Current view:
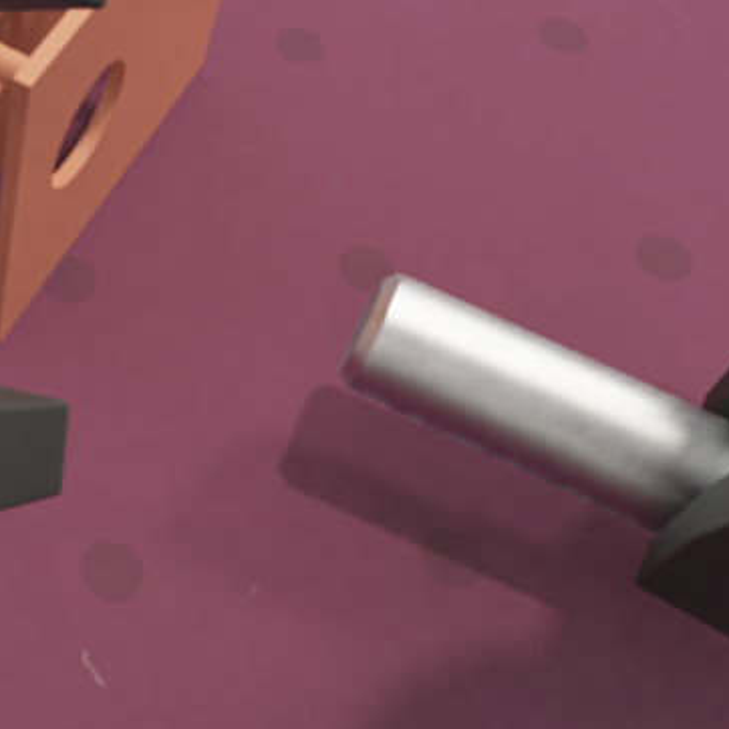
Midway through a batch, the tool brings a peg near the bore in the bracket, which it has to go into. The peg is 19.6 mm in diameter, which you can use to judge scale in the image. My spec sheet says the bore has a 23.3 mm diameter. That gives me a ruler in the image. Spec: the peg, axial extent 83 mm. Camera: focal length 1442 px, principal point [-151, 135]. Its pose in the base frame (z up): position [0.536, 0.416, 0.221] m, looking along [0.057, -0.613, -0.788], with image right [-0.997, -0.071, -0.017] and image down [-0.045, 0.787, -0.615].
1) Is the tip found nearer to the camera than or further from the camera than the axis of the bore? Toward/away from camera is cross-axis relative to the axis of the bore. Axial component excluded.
Further
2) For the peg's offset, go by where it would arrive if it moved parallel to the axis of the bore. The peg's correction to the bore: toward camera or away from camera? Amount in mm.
Toward camera, 11.1 mm.
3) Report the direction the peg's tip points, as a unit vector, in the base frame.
[0.90, -0.43, 0.05]
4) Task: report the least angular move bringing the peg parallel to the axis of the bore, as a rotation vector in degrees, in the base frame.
[2, 3, -6]
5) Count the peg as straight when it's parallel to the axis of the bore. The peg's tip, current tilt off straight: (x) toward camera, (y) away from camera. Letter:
x
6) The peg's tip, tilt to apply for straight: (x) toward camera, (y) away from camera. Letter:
y
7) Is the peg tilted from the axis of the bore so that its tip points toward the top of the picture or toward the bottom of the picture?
Down
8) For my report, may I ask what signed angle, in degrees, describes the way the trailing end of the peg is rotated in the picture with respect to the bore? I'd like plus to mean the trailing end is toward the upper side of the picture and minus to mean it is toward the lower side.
+3°
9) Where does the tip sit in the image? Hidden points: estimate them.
[361, 324]
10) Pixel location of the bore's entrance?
[89, 123]
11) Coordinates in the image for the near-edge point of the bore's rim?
[74, 114]
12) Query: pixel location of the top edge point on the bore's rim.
[123, 59]
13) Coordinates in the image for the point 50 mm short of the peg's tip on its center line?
[691, 477]
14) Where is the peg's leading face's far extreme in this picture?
[357, 322]
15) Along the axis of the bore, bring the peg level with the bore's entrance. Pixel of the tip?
[78, 177]
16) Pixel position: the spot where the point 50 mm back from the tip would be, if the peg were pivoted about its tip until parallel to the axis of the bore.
[691, 497]
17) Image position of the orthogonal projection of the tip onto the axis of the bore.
[387, 274]
